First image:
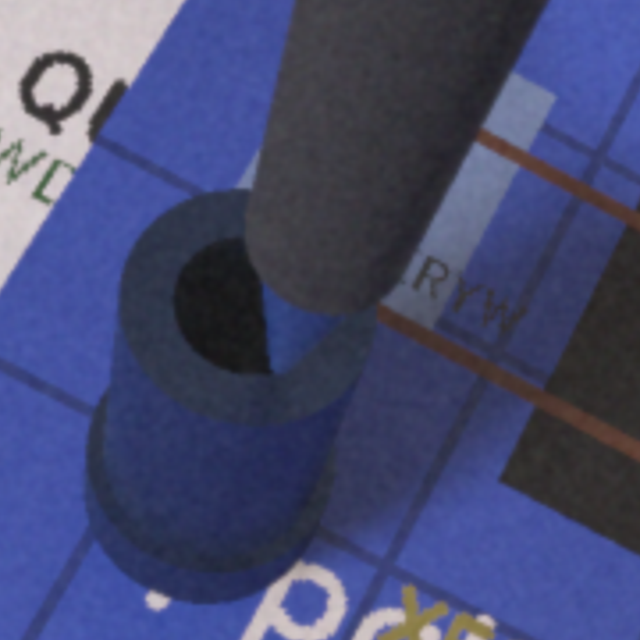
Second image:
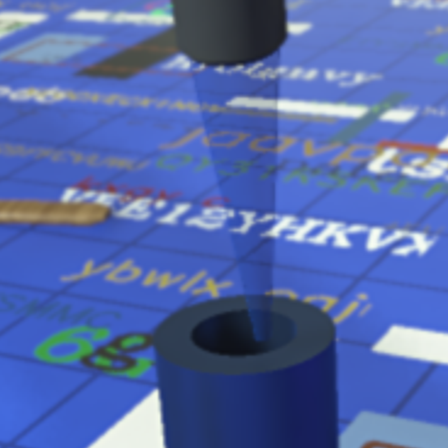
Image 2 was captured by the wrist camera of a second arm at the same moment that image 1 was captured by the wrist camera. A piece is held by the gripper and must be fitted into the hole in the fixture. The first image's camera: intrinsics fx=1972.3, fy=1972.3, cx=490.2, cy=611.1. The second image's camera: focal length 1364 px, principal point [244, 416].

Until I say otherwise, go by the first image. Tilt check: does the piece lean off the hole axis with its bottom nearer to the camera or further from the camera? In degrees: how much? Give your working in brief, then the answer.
If it were straight, the piece would be seen about 24° from end-on
It's seen about 15° from end-on
Its top leans 24 - 15 = 9° nearer to the camera, so its bottom points further from the camera
=> further, 9 deg
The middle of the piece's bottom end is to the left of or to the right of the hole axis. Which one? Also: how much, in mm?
right, 4.4 mm
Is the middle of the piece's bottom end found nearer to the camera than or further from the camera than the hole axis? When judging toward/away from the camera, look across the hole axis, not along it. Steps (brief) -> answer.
The first image: bottom at [281, 363], hole at [249, 305]
The second image: bottom at [263, 336], hole at [244, 332]
Let g be the gap along the axis, d the offset away from the first image's camera, and s the offset to the right in the first image
s ≈ 4.4 mm
In the first image it looks -4.6 mm out along the axis: 0.43 g + 0.9 d - 0.02 s = -4.6
In the second image it looks -0.8 mm out along the axis: 0.9 g + 0.41 d - 0.12 s = -0.8
Solving: g = 2.5 mm, d = -6.2 mm
=> nearer
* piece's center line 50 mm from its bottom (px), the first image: [342, 199]
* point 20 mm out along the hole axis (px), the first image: [272, 211]
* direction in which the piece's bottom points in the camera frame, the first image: [-0.19, 0.11, 0.97]
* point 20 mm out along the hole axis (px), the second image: [234, 195]
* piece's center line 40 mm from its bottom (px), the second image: [234, 55]
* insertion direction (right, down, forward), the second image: [0.06, 0.87, 0.49]
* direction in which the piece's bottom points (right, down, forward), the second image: [0.09, 0.78, 0.62]
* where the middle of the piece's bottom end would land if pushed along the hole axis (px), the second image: [264, 353]
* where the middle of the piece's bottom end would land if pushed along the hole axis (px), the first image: [278, 373]
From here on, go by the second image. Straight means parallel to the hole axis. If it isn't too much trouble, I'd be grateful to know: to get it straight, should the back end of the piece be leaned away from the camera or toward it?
Away
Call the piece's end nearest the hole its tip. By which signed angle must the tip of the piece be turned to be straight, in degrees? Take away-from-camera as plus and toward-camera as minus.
-9°
